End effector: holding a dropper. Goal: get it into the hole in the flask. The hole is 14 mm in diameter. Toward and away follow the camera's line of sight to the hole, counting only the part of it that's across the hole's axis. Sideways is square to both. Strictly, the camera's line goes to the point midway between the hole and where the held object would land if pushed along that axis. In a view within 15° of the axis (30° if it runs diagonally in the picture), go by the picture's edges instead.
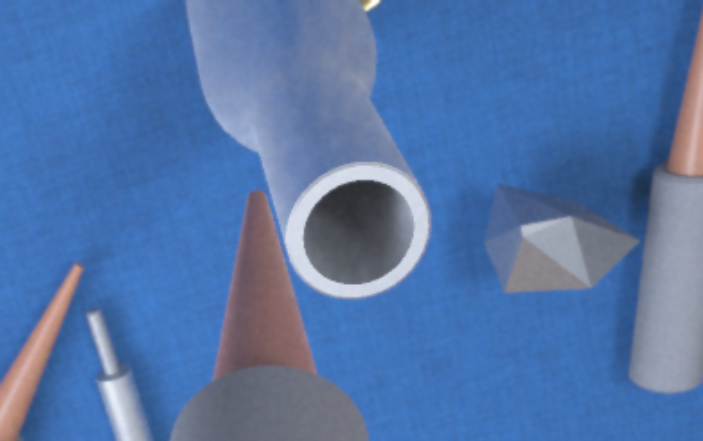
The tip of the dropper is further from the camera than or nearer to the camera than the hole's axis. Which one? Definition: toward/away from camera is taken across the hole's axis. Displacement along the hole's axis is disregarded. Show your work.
Tip at (257, 199), hole at (358, 233)
Gap along the axis ≈ 12.2 mm
Pushed straight in, it lands at (248, 166)
Its miss has a component of 103.0 px nearer to the camera
Scale that way ≈ 7.49 px/mm
Offset = 103.0 / 7.49 = 13.8 mm
Answer: Nearer

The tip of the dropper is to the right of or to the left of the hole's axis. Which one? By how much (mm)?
Left, 10.0 mm

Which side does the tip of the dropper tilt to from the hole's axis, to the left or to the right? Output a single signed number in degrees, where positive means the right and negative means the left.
5

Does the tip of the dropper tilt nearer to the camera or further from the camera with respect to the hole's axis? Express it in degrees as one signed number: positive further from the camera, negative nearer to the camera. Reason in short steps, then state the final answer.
If it were straight, the dropper would be seen about 20° from end-on
It's seen about 24° from end-on
Its tail end leans 24 - 20 = 4° further from the camera, so its tip points nearer to the camera
Answer: -4
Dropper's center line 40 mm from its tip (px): (264, 376)
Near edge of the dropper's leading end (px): (253, 190)
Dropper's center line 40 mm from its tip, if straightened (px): (294, 345)
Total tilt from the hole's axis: 6 degrees
